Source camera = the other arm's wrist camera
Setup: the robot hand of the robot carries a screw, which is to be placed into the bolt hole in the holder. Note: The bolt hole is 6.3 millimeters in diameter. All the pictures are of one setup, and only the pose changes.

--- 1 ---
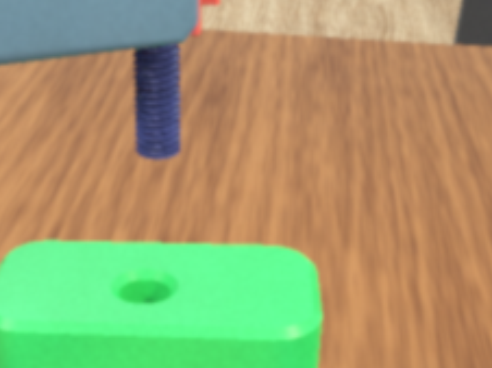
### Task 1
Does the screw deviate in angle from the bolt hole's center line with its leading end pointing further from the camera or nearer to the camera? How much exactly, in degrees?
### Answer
0 deg

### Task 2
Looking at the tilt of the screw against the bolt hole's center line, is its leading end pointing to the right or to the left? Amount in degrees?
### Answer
0 deg

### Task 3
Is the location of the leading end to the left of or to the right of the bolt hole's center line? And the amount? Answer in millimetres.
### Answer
Right, 1.9 mm

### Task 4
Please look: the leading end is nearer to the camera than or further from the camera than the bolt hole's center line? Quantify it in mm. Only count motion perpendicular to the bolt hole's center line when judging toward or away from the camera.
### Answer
Nearer, 2.4 mm

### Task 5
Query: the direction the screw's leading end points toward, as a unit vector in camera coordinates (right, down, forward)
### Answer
[0.04, 0.86, 0.51]

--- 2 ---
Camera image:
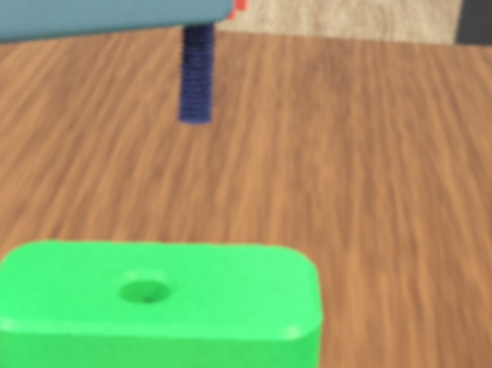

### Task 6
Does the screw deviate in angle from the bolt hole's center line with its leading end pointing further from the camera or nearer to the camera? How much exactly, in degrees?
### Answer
Nearer, 9 deg

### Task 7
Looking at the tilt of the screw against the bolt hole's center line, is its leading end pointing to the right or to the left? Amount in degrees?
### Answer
Left, 3 deg

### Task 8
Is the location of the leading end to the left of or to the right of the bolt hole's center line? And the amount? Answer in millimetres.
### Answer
Right, 6.7 mm

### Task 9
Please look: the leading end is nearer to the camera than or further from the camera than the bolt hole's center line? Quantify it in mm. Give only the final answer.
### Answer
Further, 29.6 mm

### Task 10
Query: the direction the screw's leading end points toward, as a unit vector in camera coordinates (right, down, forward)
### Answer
[-0.01, 0.93, 0.36]

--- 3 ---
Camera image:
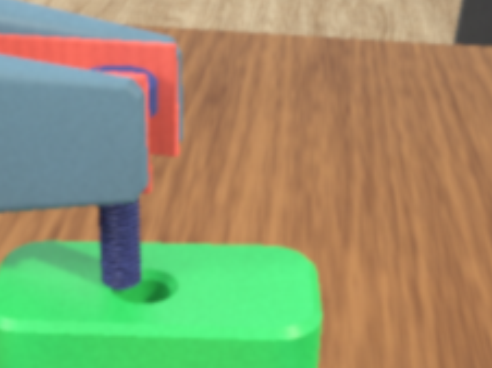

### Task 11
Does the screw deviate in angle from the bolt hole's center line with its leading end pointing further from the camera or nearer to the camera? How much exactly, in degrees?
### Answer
0 deg

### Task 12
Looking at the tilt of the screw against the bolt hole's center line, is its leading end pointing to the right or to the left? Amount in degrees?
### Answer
0 deg

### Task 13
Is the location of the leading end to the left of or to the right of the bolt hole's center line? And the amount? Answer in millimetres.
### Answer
Left, 2.7 mm

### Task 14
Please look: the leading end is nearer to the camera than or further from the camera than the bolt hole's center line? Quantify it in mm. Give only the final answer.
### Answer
Further, 1.3 mm

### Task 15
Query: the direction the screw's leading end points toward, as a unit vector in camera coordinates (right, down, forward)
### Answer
[0.04, 0.86, 0.50]

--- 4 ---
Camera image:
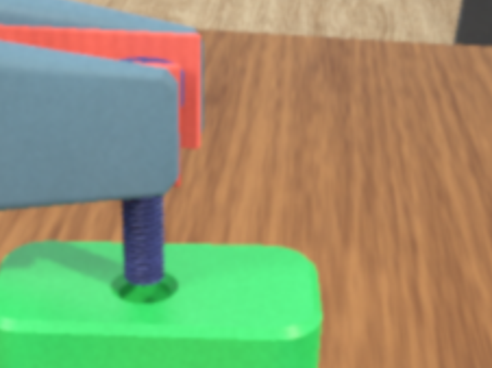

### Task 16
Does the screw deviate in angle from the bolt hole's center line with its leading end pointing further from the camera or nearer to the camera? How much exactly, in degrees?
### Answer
0 deg

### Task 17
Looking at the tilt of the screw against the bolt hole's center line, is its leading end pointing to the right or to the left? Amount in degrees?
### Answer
0 deg

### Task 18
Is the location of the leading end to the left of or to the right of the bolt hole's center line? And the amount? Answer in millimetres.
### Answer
0.0 mm

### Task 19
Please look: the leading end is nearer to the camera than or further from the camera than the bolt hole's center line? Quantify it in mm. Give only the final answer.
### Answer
0.0 mm

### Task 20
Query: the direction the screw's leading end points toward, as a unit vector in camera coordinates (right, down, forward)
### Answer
[0.04, 0.86, 0.50]

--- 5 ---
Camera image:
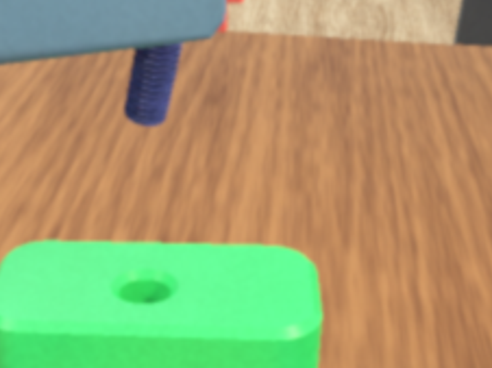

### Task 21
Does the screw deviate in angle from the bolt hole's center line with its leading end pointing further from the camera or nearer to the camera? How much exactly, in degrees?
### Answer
Further, 13 deg

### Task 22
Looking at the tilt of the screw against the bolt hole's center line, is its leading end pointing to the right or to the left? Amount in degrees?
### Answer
Left, 11 deg

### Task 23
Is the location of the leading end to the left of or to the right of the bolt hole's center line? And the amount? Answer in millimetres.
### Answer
Right, 0.5 mm

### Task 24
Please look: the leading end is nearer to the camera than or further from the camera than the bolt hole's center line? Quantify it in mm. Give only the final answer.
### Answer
Further, 1.8 mm

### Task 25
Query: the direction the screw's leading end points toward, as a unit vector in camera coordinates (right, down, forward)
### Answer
[-0.15, 0.72, 0.68]

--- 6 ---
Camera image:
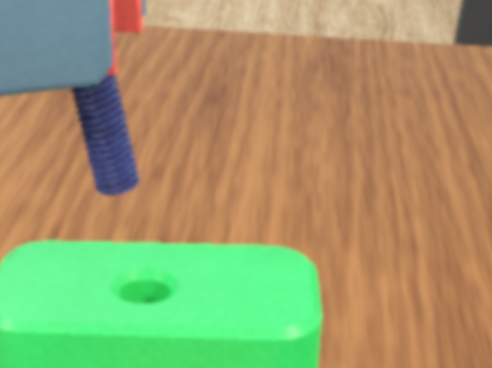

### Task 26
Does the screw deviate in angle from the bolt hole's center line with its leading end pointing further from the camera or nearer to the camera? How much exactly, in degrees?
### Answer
Further, 1 deg

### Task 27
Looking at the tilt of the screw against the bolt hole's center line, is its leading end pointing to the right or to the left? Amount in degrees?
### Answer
Right, 10 deg

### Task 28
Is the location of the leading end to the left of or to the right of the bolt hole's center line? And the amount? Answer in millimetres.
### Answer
Left, 2.6 mm

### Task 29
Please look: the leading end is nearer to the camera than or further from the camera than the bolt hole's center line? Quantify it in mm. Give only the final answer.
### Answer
Nearer, 3.9 mm

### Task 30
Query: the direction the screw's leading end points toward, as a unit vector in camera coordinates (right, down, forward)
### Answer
[0.21, 0.83, 0.51]

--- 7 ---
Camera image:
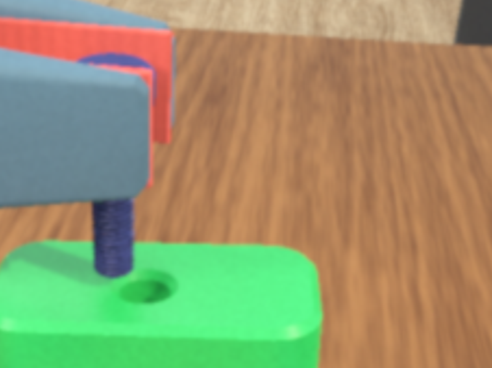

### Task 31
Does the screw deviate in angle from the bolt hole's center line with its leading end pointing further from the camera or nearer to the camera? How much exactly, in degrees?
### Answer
Further, 5 deg

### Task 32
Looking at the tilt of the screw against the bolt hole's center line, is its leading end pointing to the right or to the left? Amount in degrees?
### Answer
Left, 1 deg

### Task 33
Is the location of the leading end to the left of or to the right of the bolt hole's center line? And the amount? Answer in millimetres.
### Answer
Left, 3.6 mm

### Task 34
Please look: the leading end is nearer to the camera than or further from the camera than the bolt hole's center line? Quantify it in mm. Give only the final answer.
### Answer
Further, 0.9 mm

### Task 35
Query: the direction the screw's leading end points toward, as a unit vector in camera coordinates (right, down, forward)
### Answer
[0.02, 0.82, 0.58]

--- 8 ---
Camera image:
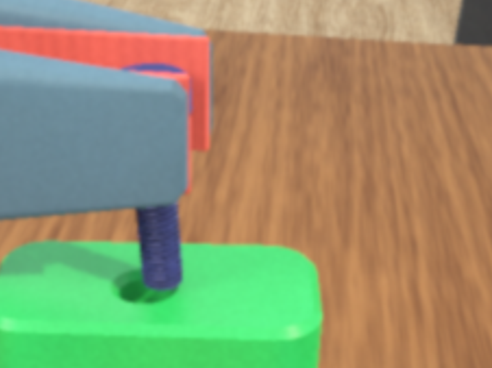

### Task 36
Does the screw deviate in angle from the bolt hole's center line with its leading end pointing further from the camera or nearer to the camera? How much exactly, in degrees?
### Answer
Further, 3 deg

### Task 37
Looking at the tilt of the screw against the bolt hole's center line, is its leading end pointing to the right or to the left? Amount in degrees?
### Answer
Right, 4 deg

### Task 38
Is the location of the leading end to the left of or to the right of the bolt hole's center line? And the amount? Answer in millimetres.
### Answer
Right, 2.2 mm

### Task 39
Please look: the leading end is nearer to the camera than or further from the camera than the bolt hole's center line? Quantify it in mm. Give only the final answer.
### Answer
Nearer, 0.6 mm

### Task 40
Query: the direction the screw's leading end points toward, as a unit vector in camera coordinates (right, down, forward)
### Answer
[0.10, 0.83, 0.54]
